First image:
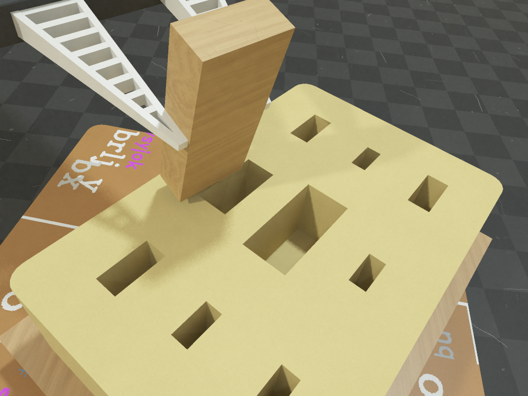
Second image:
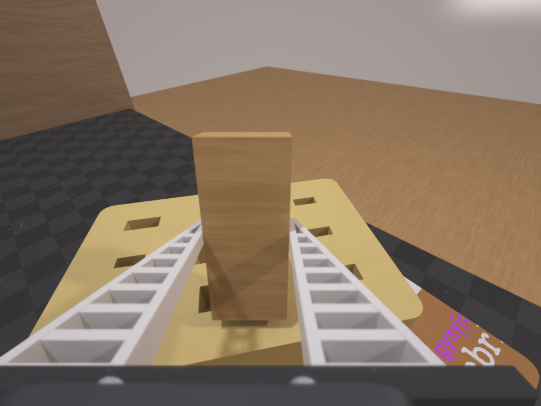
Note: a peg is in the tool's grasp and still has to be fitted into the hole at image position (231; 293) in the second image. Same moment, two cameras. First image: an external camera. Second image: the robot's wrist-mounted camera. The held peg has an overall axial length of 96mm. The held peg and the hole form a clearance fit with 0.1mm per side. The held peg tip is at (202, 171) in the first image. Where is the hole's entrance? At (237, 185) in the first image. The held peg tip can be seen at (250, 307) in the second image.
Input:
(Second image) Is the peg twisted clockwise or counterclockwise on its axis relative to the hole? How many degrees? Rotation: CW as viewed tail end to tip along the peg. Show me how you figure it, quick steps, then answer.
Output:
Across its tip, its midline runs from (215, 307) to (285, 307)
Matched to the hole, that would run from (215, 312) to (284, 303)
So it's rolled about 10° clockwise
Answer: 10 deg clockwise
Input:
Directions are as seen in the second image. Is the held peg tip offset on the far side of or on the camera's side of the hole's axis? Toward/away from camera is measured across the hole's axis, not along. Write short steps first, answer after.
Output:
The second image: tip at (250, 307), hole at (231, 293)
The first image: tip at (202, 171), hole at (237, 185)
Let g be the gap along the axis, d the offset away from the second image's camera, and s the offset to the right in the second image
s ≈ 9.6 mm
In the second image it looks -10.3 mm out along the axis: 0.56 g + 0.83 d - 0.04 s = -10.3
In the first image it looks 5.7 mm out along the axis: 0.7 g - 0.4 d - 0.6 s = 5.7
Solving: g = 6.9 mm, d = -16.6 mm
Answer: Camera's side
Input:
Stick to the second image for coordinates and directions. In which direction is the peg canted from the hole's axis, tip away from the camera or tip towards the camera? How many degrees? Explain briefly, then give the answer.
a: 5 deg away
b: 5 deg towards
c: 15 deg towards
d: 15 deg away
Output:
Tip at (250, 307)
50 mm back along its center line: (247, 229)
If it were straight, that would be at (241, 248)
The difference has a component of 19.7 px away from the camera
At about 1.51 px/mm, that's 19.7 / 1.51 = 13.0 mm
Its tail end leans asin(13.0 / 50) = 15° that way, so its tip points towards the camera
Answer: c
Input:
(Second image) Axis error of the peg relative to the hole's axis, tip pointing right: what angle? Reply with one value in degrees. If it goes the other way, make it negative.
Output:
-6
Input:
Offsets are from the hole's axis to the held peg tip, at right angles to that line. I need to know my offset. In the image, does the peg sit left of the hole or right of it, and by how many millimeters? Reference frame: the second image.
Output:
Right of it, 9.6 mm
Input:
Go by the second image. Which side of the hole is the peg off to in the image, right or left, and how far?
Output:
Right, 9.6 mm
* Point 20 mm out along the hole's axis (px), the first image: (239, 157)
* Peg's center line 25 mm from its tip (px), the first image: (208, 145)
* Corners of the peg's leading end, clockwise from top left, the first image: (160, 175), (222, 144), (241, 168), (180, 202)
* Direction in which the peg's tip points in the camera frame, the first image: [-0.25, 0.47, 0.85]
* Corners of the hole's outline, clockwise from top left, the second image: (199, 286), (260, 276), (265, 301), (198, 313)
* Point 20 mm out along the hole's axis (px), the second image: (226, 274)
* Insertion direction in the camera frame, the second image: [0.04, 0.79, 0.61]
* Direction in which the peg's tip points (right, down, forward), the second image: [0.00, 0.93, 0.37]
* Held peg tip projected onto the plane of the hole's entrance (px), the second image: (251, 313)
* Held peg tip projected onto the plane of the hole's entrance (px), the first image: (202, 181)
